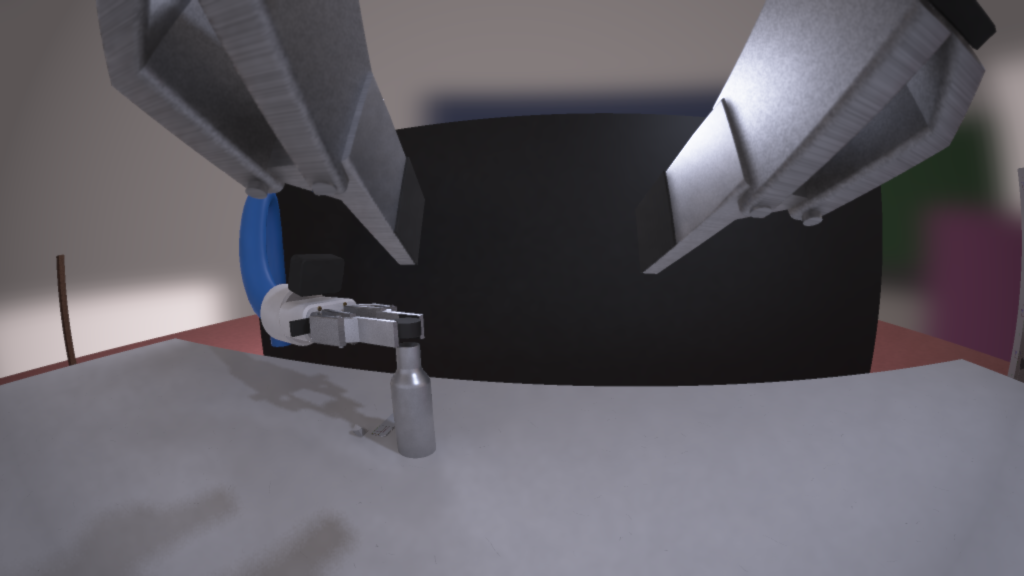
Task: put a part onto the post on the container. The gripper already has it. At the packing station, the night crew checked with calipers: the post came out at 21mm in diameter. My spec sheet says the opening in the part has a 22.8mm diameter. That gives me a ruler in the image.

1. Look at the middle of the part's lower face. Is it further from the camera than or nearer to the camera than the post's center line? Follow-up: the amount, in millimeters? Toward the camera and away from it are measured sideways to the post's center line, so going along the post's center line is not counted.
Can't tell exactly from this view: somewhere between 3 mm further and 18 mm further. I'd look again from closer, or from another side.

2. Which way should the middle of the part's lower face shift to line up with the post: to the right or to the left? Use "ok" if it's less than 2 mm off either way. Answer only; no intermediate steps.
ok

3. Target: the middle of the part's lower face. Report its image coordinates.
(405, 335)

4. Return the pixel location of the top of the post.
(407, 344)

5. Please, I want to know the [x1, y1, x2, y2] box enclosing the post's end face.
[396, 341, 419, 347]

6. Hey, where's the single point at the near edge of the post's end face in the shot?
(407, 347)

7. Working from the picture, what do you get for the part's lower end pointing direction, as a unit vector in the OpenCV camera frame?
[0.01, 0.99, 0.10]

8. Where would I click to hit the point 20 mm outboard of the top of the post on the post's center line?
(406, 321)

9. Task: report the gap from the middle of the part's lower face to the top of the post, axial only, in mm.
7 mm

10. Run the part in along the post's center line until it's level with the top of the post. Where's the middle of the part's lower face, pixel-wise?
(406, 342)

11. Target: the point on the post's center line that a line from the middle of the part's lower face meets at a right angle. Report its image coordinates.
(407, 336)
